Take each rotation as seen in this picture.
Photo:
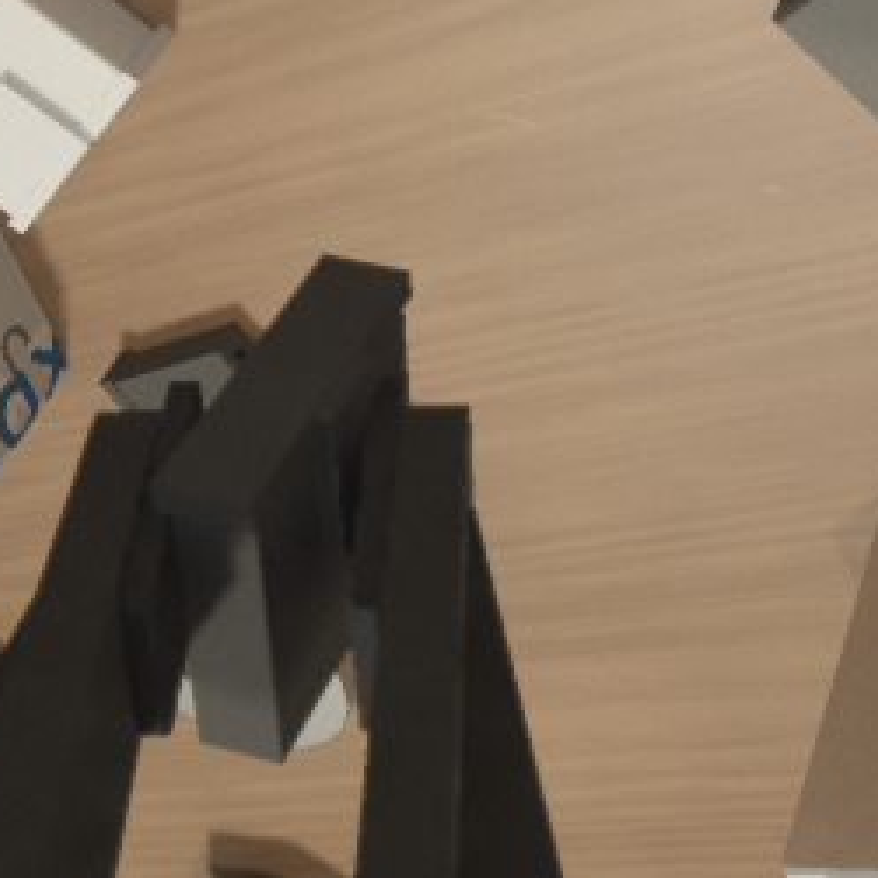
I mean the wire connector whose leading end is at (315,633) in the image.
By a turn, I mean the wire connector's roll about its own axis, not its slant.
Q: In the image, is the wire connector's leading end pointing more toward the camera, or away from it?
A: away
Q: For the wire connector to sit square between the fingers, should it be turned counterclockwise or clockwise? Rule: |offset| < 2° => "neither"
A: counterclockwise
